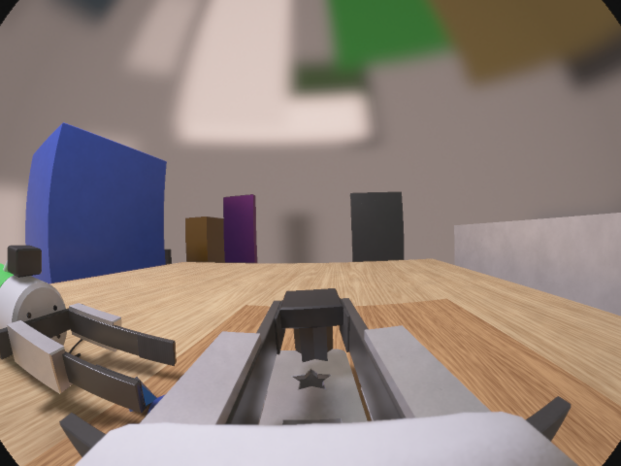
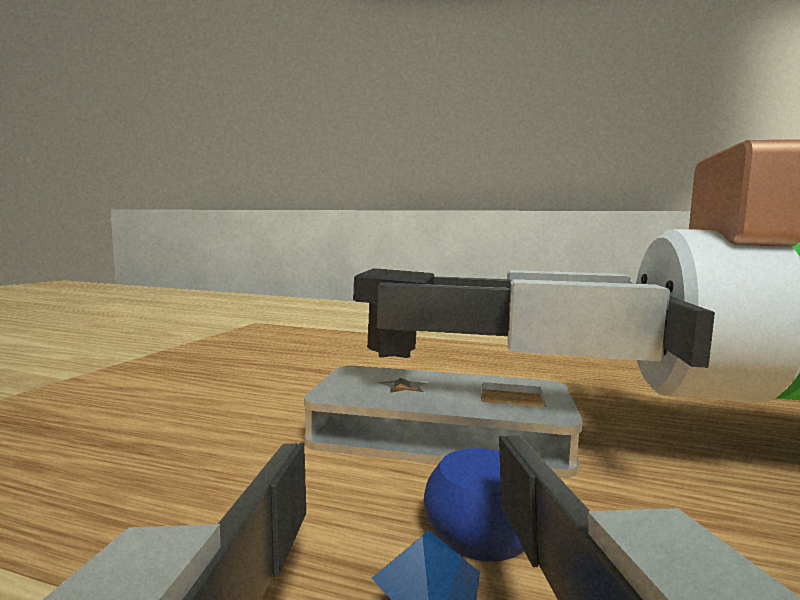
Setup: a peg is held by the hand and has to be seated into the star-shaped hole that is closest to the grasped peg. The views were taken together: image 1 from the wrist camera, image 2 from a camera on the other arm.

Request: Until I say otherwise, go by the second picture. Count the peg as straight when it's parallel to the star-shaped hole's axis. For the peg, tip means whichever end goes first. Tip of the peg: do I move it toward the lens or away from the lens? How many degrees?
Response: Toward the lens, 2.1°

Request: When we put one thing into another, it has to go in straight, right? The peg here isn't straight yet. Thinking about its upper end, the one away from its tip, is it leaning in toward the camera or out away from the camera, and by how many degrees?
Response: In toward the camera, 2.1 degrees.

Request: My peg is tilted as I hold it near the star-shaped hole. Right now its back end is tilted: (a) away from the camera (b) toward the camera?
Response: b

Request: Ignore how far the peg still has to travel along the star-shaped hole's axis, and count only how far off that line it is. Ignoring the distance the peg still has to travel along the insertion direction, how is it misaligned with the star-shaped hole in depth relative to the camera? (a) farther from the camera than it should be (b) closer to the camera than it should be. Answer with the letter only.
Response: a

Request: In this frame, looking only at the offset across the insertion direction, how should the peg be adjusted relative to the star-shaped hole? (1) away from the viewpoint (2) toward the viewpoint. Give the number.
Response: 2

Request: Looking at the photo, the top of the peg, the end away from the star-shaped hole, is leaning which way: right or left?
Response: right

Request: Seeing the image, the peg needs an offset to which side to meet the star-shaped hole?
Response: The right
